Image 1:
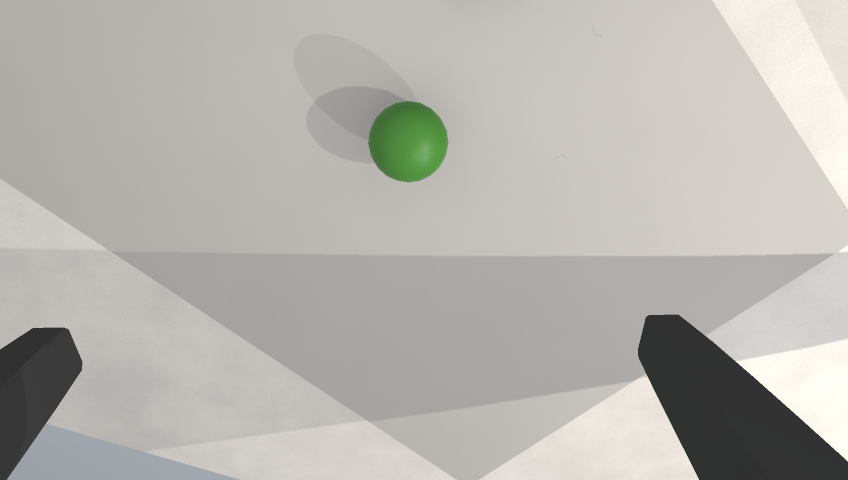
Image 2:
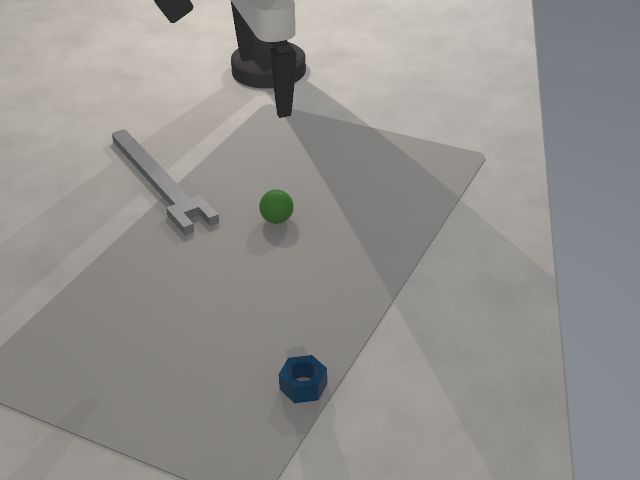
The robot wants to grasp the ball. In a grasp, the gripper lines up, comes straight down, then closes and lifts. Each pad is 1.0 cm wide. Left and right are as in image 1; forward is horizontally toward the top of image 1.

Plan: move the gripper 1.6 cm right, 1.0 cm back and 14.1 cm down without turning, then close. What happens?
It's held firmly, and lifts cleanly.

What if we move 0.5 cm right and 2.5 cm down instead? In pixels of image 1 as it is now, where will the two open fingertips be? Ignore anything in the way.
(163, 270) and (621, 261)

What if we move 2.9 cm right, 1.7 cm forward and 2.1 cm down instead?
(253, 210) and (758, 201)

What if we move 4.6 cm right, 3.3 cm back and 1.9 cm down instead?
(353, 396) and (770, 387)

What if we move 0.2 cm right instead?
(85, 345) and (650, 333)
